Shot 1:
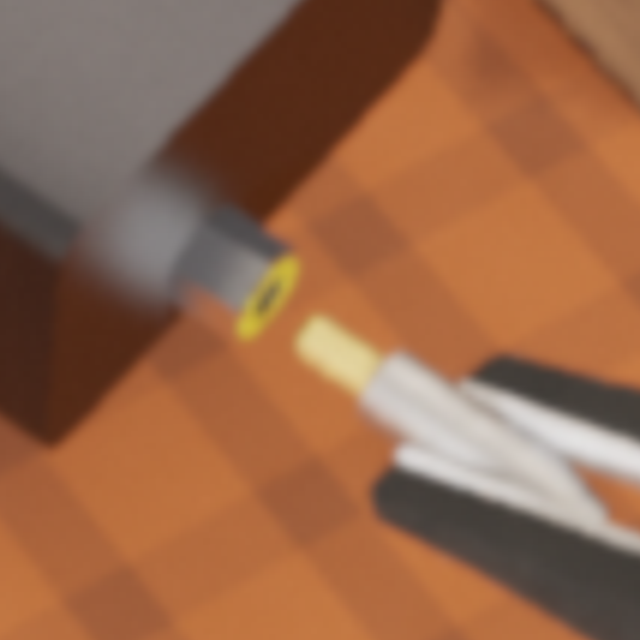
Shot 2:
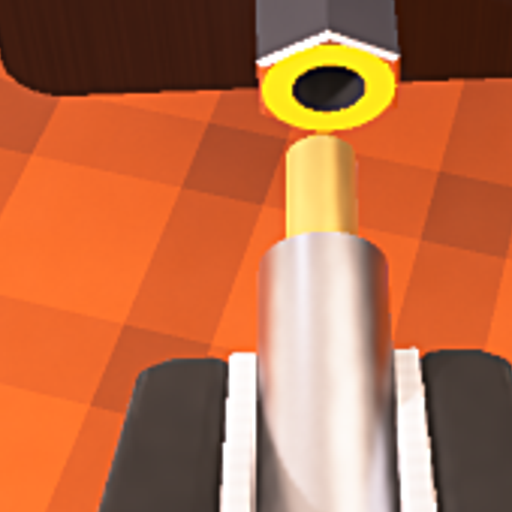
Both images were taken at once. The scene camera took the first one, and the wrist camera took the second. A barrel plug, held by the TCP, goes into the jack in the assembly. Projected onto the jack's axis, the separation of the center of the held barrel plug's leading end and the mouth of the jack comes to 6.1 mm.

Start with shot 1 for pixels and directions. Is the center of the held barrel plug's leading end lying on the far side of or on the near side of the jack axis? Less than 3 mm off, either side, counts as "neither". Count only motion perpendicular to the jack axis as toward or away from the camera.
neither

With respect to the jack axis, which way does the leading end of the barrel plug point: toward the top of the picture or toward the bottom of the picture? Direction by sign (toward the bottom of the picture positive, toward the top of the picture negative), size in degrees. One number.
-1.3

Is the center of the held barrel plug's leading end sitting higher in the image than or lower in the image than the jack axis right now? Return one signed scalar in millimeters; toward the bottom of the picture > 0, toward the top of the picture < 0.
1
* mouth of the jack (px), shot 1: (268, 298)
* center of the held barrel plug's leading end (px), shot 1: (306, 331)
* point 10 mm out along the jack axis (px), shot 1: (337, 344)
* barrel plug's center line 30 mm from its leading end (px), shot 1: (516, 477)
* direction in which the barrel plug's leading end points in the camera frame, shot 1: [-0.76, -0.53, 0.38]
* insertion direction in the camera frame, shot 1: [-0.78, -0.51, 0.37]
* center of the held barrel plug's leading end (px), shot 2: (320, 148)
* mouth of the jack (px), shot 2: (328, 88)
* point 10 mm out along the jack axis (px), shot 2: (334, 188)
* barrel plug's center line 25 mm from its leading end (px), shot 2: (327, 446)
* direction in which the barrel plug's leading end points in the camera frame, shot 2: [-0.05, -0.72, 0.70]
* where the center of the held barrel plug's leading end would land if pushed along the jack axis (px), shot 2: (317, 88)
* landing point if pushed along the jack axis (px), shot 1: (263, 303)
